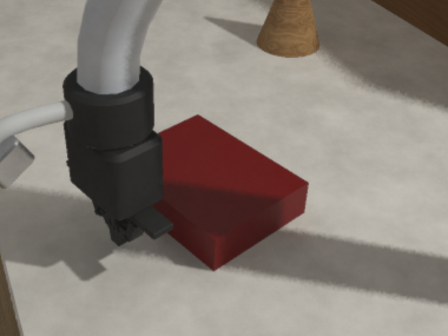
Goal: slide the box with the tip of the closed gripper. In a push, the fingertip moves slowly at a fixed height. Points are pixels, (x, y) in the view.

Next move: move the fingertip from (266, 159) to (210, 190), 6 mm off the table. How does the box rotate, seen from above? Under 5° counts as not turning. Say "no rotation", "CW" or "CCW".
no rotation
